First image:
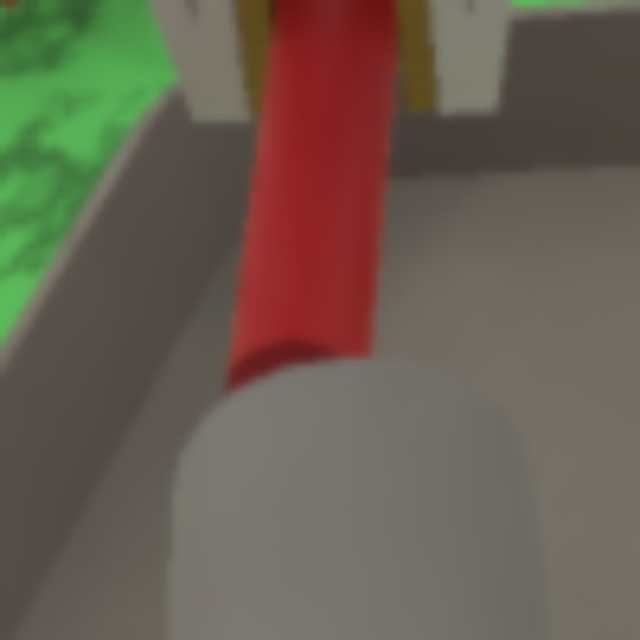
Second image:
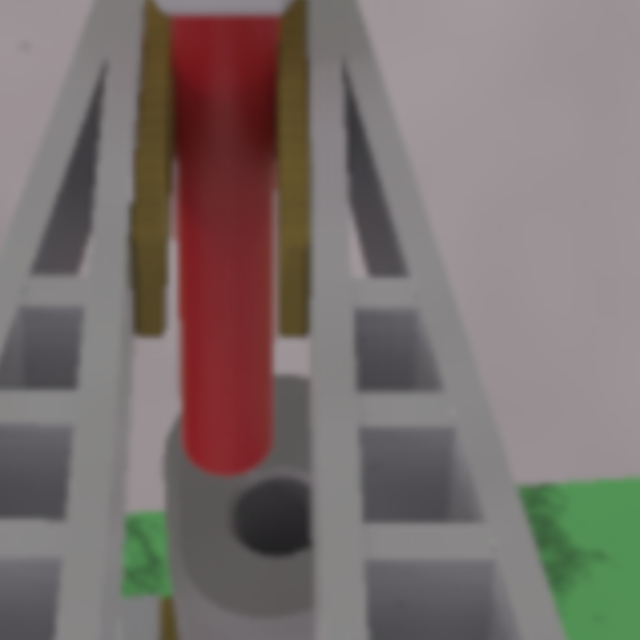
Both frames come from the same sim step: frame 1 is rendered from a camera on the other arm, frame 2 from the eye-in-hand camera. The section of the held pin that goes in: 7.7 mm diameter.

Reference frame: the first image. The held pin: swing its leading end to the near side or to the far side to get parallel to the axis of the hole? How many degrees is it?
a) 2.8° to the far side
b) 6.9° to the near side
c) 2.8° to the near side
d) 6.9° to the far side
c
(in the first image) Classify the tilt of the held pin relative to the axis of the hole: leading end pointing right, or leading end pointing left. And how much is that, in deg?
4.5° left
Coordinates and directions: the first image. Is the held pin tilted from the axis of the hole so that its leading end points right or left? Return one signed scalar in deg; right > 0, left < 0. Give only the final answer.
-4.5
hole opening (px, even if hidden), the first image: [369, 523]
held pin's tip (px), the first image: [296, 395]
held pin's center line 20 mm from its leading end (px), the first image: [320, 172]
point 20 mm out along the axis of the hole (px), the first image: [360, 294]
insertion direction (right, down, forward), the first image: [0.04, 0.60, -0.80]
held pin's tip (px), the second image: [227, 436]
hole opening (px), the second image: [279, 512]
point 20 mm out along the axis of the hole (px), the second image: [261, 353]
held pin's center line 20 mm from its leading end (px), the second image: [226, 276]
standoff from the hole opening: 0.0106 m
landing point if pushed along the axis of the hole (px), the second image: [237, 518]
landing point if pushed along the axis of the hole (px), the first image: [298, 521]
